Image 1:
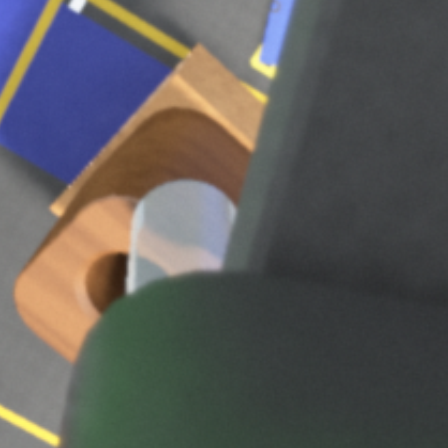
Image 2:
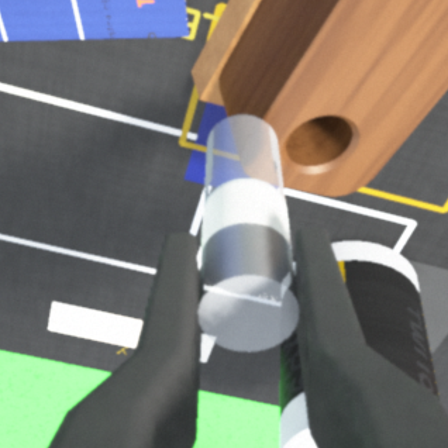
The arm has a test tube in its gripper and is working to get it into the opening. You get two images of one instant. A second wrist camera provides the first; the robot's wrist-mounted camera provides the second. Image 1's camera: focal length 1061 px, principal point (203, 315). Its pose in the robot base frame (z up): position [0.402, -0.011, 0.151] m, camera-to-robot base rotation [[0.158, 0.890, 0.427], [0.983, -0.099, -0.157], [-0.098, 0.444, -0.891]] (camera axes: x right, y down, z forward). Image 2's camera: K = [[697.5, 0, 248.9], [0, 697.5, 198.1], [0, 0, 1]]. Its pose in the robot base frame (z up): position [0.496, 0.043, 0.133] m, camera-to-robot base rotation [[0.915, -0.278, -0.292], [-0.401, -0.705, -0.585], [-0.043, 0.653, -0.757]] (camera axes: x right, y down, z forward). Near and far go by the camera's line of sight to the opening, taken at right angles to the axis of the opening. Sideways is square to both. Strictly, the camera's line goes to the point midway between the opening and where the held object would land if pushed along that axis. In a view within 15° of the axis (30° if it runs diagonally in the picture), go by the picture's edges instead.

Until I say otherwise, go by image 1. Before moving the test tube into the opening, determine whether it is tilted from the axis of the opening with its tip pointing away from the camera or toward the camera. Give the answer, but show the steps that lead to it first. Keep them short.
Tip at (185, 226)
10 mm back along its center line: (186, 261)
If it were straight, that would be at (163, 266)
The difference has a component of 13.4 px toward the camera
At about 5.74 px/mm, that's 13.4 / 5.74 = 2.3 mm
Its tail end leans asin(2.3 / 10) = 13° that way, so its tip points away from the camera
So: Away

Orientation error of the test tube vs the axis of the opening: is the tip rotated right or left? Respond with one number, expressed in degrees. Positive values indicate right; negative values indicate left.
-13

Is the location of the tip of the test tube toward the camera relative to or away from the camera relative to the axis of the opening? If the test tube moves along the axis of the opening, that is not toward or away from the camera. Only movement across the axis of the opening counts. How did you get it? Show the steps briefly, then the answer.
Image 1: tip at (185, 226), opening at (129, 298)
Image 2: tip at (242, 144), opening at (321, 145)
Let g be the gap along the axis, d the offset away from image 1's camera, and s the offset to the right in image 1
s ≈ 2.0 mm
In image 1 it looks -12.7 mm out along the axis: 0.68 g + 0.73 d - 0.01 s = -12.7
In image 2 it looks -15.4 mm across the axis (right is positive): 0.84 d + 0.54 s = -15.4
Solving: g = 2.4 mm, d = -19.6 mm
So: Toward

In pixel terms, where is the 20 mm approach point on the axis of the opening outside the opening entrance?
(82, 383)

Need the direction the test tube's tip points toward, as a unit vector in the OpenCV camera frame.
[-0.03, -0.54, 0.84]

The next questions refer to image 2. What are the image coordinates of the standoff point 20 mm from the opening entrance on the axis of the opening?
(347, 211)

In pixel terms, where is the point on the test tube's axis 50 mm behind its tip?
(248, 297)

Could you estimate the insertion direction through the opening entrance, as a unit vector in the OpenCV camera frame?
[-0.21, -0.73, 0.65]

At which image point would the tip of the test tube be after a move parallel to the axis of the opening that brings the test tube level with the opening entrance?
(240, 137)

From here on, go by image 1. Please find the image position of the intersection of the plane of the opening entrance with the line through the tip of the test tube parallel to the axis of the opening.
(190, 217)

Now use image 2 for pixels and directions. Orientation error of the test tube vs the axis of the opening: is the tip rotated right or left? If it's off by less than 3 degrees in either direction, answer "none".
Right

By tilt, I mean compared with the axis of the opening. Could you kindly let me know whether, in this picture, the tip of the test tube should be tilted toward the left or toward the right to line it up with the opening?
The tip should be tilted toward the left.
